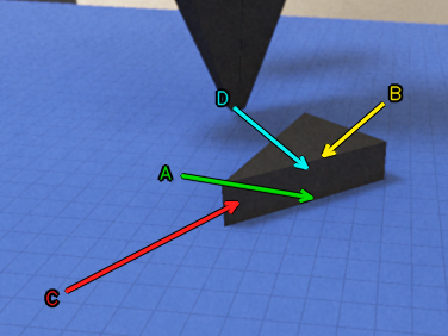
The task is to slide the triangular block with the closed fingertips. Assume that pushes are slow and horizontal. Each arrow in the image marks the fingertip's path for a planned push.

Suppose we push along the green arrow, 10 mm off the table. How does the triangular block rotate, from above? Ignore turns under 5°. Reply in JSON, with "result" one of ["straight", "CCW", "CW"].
{"result": "CCW"}
